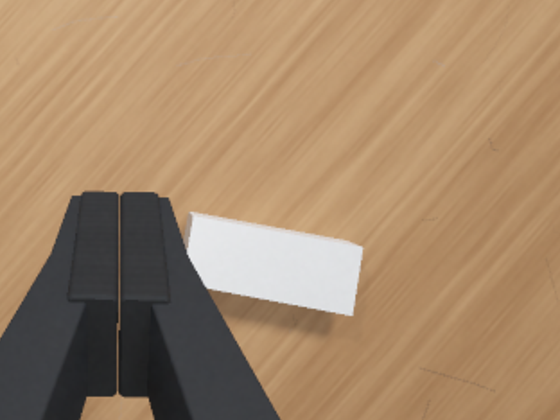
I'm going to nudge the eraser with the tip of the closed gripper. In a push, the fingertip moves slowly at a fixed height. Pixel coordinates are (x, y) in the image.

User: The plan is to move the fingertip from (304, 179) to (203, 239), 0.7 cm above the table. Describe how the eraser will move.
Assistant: It slides, and turns counterclockwise by about 25° (seen from above).
